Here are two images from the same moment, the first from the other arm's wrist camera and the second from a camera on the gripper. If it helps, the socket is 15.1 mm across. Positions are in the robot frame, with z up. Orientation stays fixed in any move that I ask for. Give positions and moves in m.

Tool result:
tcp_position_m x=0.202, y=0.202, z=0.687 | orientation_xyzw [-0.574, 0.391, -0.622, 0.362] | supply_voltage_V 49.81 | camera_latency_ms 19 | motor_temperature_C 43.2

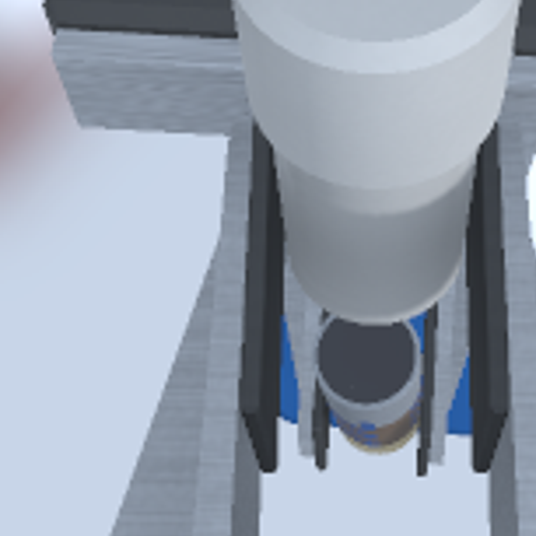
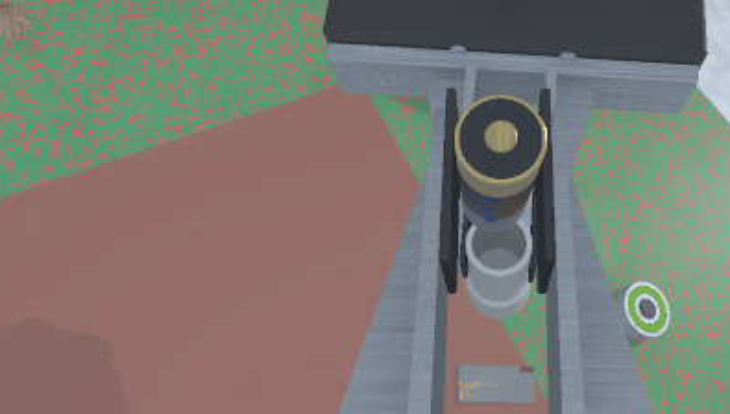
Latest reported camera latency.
19 ms
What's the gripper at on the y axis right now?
0.202 m
